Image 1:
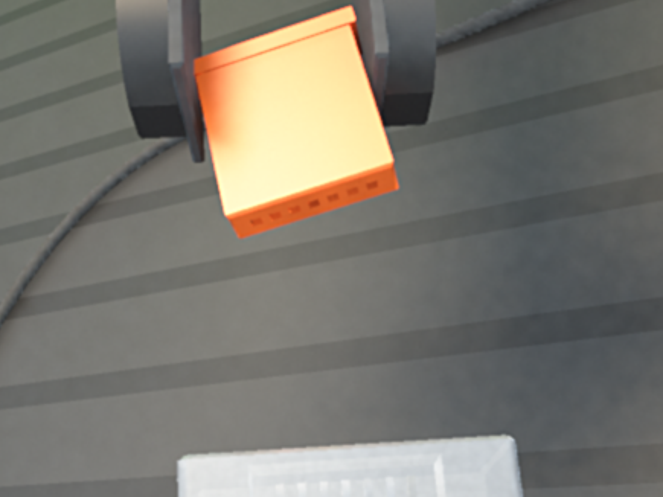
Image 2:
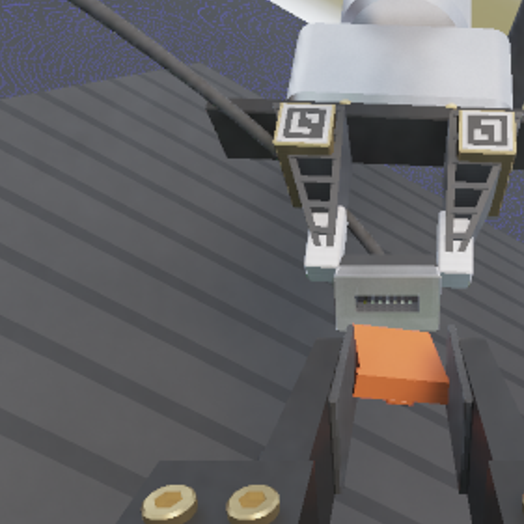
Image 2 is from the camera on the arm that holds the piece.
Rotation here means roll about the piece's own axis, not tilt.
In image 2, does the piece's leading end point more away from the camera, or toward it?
Away
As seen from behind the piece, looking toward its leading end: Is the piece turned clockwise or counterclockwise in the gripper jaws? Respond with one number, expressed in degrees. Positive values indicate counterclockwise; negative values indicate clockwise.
-12
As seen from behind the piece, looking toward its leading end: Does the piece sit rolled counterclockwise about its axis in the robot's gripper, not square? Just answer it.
No
